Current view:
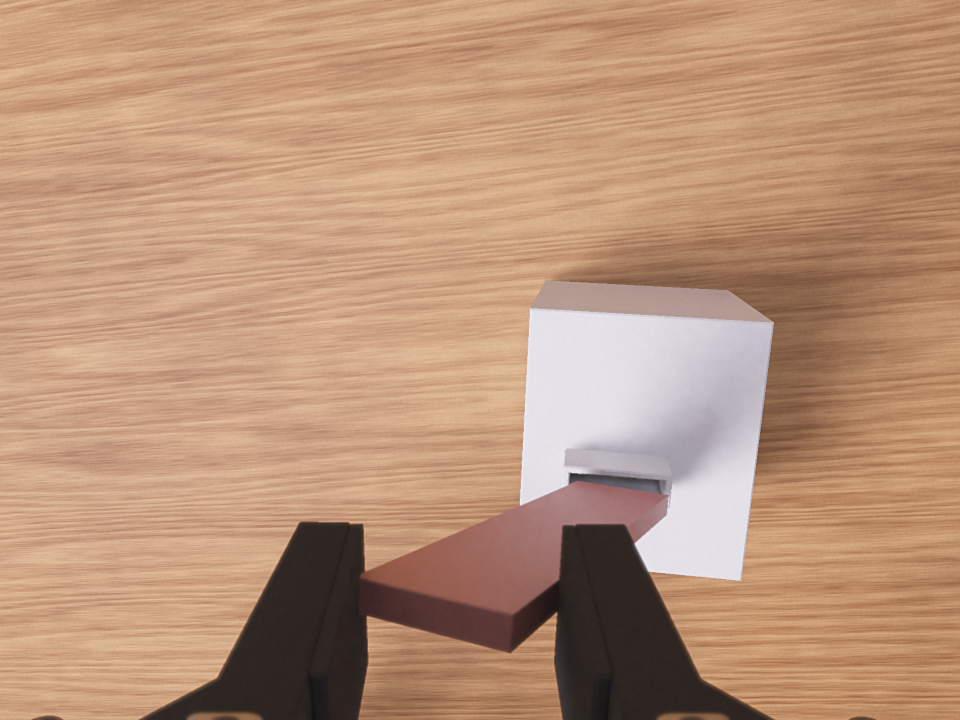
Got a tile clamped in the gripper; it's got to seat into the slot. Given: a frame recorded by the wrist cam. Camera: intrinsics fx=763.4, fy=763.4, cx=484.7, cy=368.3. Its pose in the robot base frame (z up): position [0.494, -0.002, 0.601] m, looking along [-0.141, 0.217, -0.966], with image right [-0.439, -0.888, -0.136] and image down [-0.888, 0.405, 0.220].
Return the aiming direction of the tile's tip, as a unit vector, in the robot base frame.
[-0.31, -0.16, -0.94]
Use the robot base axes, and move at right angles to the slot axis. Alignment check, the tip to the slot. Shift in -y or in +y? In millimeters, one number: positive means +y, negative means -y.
+0.6
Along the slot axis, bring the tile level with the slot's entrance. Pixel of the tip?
[620, 491]
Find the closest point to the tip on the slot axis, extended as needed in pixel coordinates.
[616, 493]
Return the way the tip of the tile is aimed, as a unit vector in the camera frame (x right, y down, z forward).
[0.41, 0.01, 0.91]
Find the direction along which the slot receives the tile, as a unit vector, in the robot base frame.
[0.00, 0.00, -1.00]
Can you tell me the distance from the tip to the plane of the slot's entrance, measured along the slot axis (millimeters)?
3.8 mm
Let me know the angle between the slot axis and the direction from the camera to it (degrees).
22 degrees
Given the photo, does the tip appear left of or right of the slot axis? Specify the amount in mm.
right, 1.0 mm
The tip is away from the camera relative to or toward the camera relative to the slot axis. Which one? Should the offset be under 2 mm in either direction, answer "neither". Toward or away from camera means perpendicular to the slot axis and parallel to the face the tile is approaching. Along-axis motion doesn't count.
neither
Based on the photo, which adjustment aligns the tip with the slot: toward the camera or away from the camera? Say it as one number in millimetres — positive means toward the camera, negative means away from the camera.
+1.0
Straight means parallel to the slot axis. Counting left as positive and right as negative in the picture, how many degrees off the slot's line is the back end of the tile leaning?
15°
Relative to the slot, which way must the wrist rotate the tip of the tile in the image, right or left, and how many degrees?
Left, 15 degrees
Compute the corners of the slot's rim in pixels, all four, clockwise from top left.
[569, 473], [665, 481], [663, 502], [568, 494]
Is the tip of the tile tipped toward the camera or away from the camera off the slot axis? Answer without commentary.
away
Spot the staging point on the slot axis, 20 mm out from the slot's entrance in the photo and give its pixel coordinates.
[619, 521]
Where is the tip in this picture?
[621, 497]
